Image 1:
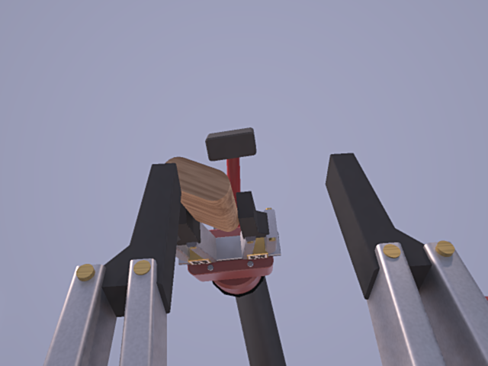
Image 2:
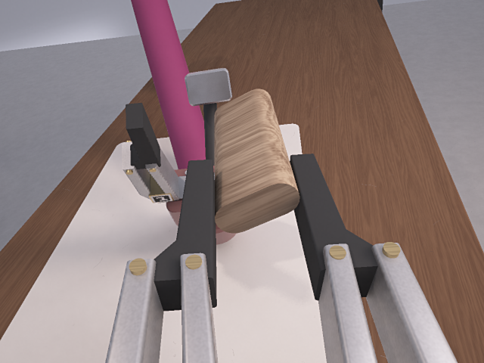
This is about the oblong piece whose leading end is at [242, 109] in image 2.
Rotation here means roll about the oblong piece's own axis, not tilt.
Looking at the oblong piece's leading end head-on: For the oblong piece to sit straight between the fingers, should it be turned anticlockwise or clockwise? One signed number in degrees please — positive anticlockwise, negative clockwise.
26
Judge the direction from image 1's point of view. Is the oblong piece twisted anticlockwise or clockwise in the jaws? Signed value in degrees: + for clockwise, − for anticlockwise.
26
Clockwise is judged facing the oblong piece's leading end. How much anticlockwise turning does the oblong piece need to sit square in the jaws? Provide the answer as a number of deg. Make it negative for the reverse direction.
26
